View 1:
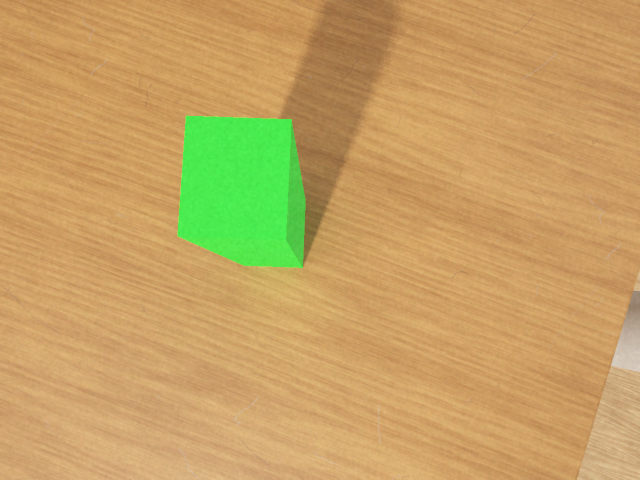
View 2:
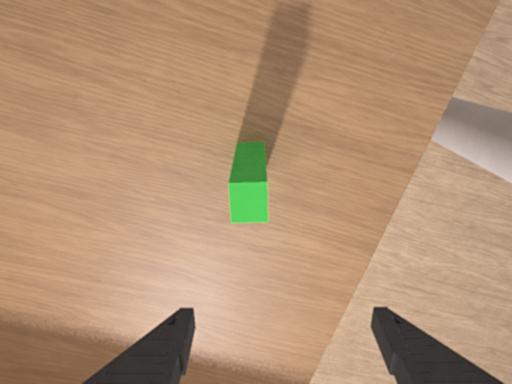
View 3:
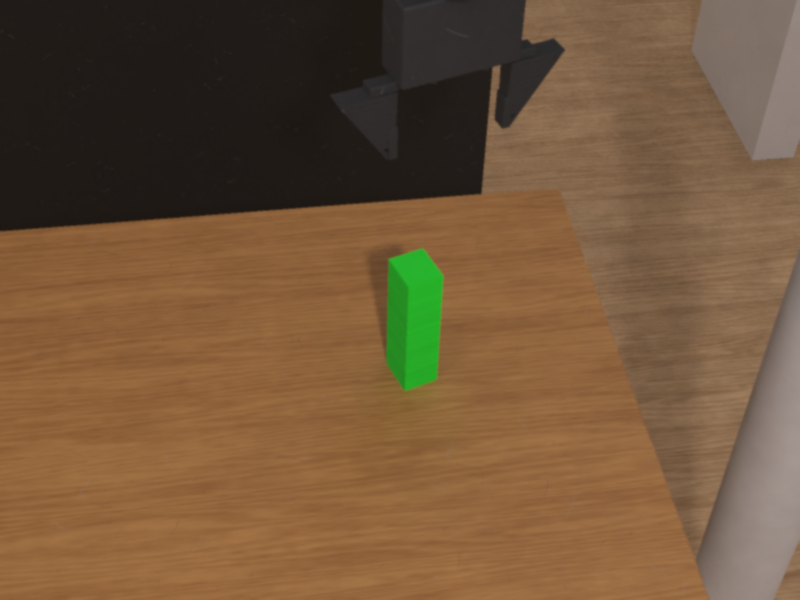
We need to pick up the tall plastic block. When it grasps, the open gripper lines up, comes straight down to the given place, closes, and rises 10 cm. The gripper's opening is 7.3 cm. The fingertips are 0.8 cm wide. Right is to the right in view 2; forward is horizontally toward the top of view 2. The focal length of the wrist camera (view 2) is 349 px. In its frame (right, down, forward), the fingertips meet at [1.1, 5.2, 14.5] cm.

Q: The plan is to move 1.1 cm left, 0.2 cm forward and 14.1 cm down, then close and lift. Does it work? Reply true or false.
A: true

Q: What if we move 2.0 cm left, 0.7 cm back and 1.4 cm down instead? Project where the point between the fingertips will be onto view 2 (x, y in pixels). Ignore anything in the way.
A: [237, 307]

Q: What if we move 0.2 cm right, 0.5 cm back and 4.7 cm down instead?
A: [280, 262]

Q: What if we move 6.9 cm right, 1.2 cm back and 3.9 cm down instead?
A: [406, 281]

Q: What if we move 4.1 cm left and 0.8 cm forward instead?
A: [181, 301]

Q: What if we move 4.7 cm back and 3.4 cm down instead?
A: [276, 339]

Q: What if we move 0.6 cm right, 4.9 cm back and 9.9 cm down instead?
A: [280, 272]

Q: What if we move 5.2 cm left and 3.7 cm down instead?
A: [176, 265]

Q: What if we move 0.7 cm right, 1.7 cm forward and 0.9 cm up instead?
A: [305, 299]
